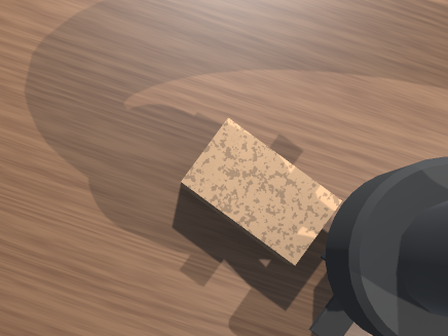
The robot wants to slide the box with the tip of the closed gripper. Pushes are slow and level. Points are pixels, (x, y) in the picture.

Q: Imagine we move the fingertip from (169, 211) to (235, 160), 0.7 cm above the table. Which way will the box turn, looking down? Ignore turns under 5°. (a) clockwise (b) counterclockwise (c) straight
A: a
